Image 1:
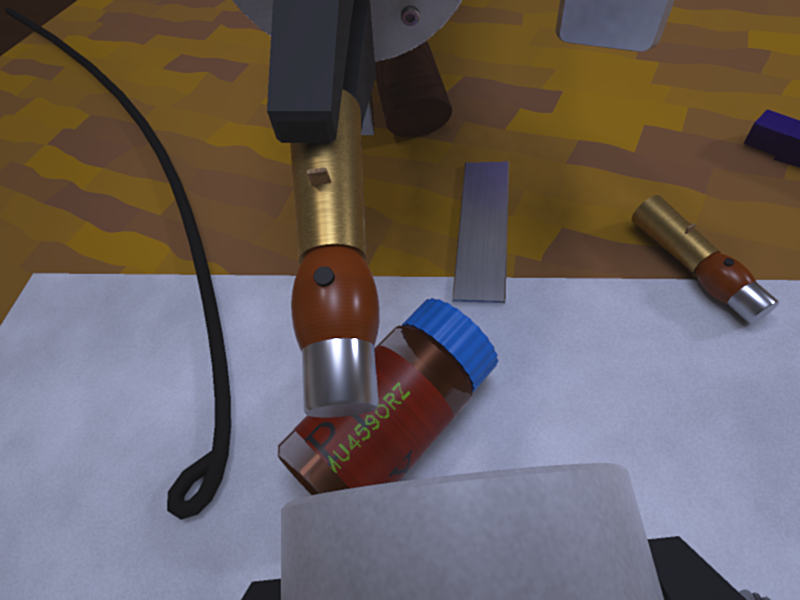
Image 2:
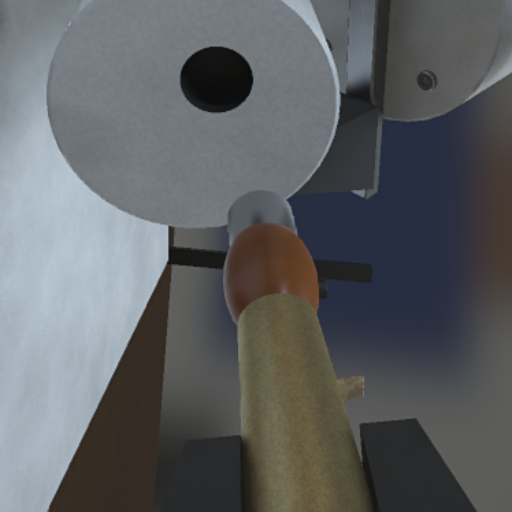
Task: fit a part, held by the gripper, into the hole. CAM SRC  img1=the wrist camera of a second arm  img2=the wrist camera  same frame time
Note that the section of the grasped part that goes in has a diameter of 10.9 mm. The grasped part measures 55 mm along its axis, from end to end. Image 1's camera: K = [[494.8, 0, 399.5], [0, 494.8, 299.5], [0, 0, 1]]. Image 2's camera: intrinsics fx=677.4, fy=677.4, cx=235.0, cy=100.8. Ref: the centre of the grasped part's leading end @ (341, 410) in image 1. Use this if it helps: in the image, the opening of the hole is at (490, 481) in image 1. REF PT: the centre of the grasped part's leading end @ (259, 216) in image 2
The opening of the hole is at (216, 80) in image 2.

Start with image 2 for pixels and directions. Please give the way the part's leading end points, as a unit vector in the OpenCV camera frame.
[-0.07, -0.44, 0.89]
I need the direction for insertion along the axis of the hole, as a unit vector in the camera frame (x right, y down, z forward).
[-0.03, -0.45, 0.89]
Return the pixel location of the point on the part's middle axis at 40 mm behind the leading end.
(294, 425)
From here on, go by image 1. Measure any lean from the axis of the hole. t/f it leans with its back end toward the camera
true
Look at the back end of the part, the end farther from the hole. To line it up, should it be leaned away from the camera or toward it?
Away
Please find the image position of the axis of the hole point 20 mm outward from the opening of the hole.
(468, 350)
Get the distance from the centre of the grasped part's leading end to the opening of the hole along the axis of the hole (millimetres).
11 mm
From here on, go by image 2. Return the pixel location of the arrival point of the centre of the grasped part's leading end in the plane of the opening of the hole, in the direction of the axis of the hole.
(255, 178)
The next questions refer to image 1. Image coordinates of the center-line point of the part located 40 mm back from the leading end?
(328, 180)
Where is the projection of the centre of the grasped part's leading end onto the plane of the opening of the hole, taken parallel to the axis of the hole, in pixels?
(346, 495)
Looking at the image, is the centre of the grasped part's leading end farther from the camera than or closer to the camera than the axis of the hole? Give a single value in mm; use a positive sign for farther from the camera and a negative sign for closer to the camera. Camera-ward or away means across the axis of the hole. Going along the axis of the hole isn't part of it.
-5
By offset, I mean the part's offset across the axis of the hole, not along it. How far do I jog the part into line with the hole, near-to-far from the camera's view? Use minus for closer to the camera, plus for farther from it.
+5 mm
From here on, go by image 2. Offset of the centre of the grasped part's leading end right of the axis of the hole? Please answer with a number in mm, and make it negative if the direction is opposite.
6
